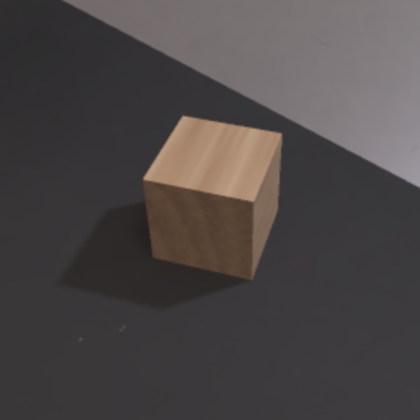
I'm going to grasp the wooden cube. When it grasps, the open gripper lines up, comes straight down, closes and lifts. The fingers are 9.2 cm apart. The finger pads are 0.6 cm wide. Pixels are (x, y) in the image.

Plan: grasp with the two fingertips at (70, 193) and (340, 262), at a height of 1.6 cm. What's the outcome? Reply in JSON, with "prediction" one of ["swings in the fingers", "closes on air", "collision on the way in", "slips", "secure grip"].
{"prediction": "secure grip"}
